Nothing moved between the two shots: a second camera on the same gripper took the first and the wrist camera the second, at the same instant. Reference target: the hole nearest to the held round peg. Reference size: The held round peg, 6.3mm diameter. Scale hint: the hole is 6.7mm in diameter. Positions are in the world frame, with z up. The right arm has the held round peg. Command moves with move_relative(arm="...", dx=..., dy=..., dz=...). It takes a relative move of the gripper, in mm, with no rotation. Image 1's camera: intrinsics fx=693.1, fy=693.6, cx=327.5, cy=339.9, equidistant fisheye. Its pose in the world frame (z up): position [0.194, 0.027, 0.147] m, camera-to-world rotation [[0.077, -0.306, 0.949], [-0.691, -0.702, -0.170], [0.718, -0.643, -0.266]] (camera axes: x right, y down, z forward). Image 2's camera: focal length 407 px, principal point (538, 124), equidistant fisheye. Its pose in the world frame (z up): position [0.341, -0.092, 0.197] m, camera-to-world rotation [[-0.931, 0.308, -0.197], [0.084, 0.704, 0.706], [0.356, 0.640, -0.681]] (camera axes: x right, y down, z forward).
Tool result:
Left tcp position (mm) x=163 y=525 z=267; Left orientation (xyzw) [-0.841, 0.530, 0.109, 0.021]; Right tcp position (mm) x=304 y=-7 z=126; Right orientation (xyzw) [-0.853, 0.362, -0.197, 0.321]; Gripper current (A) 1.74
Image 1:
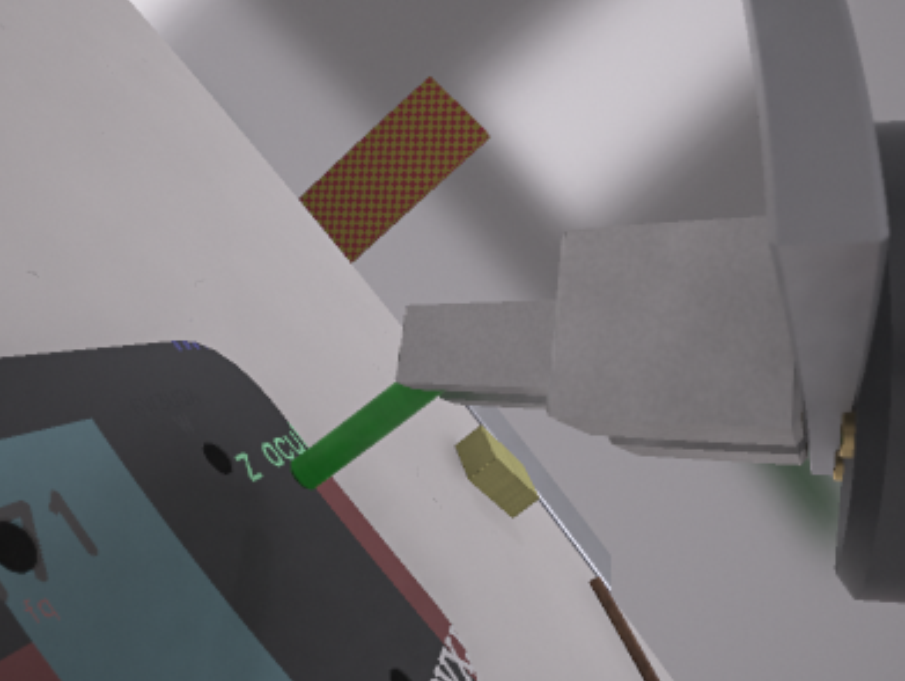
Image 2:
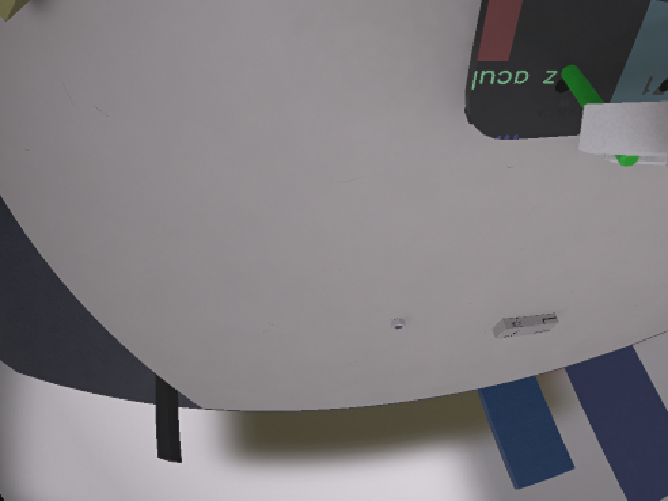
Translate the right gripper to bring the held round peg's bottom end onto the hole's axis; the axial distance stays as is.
move_relative(arm="right", dx=-1, dy=12, dz=0)
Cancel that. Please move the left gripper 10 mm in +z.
move_relative(arm="left", dx=0, dy=0, dz=10)
